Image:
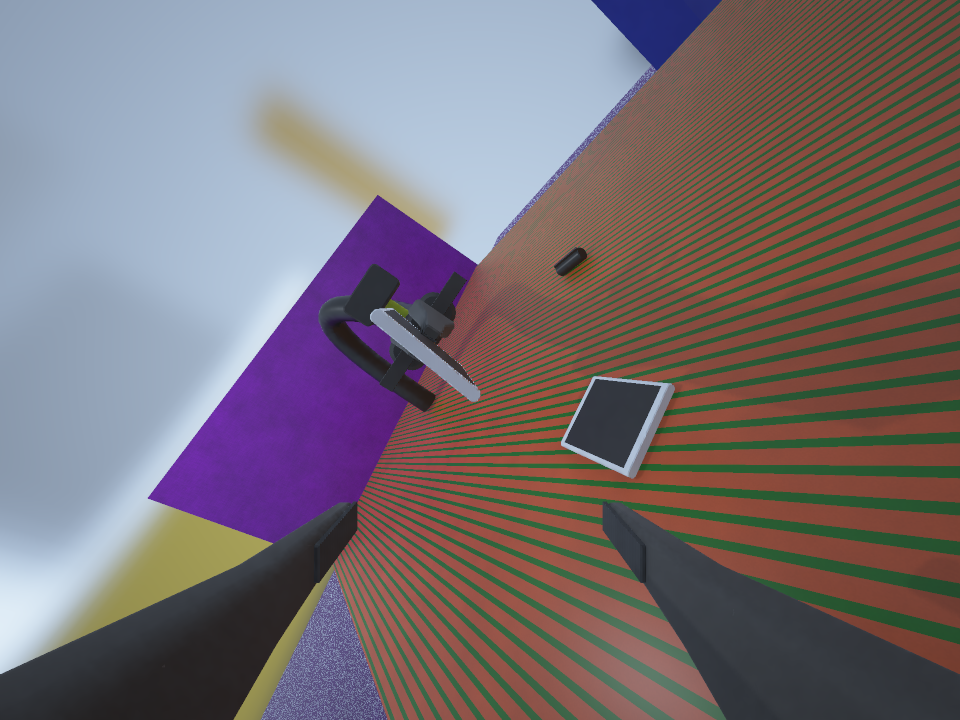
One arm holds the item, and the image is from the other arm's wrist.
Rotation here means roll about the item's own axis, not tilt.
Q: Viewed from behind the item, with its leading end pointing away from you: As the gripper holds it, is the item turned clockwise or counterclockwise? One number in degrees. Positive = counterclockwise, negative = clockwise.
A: 6.4

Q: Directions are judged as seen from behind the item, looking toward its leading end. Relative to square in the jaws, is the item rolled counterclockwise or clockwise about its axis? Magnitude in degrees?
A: 6.4° counterclockwise
